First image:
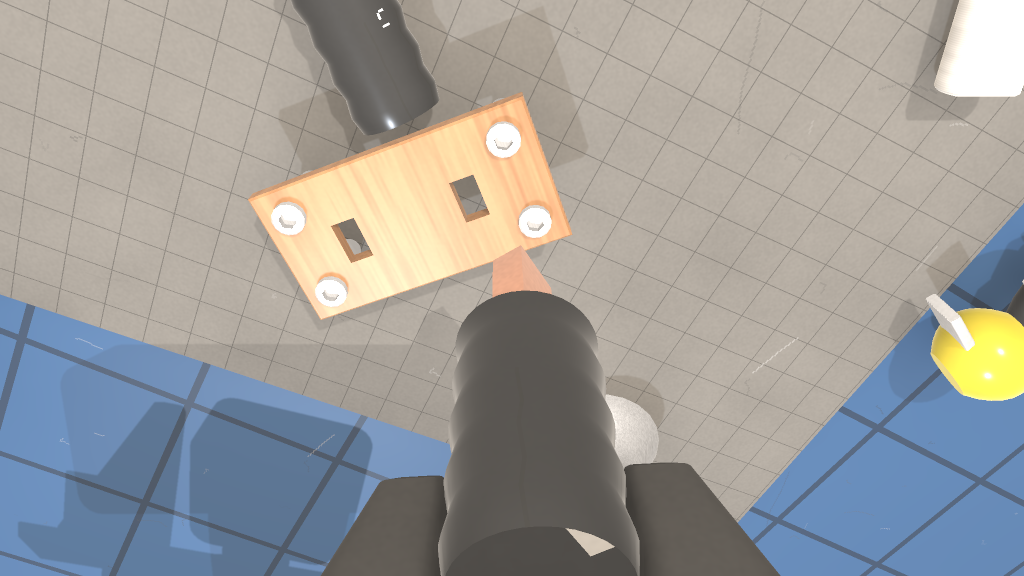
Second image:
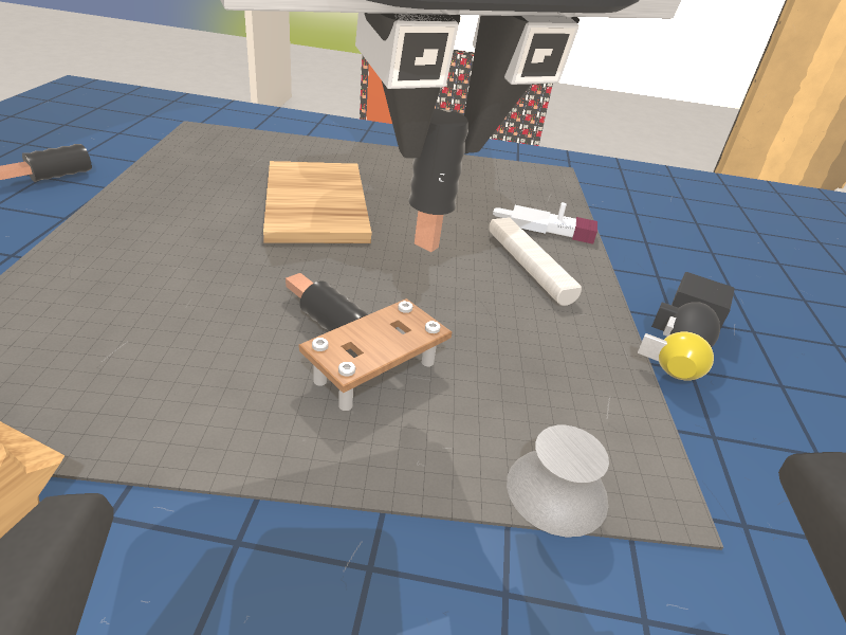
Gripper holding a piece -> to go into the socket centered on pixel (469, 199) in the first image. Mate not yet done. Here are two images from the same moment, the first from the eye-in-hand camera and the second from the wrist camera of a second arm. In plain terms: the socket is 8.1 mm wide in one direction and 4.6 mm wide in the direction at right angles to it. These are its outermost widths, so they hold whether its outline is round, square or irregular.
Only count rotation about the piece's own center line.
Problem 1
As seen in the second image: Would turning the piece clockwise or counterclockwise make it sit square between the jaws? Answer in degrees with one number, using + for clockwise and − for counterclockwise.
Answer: 28
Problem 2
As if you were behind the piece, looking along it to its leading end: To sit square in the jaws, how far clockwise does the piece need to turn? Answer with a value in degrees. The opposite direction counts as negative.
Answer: 28
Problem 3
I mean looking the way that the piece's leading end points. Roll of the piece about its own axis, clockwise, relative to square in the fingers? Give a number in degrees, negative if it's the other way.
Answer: -28
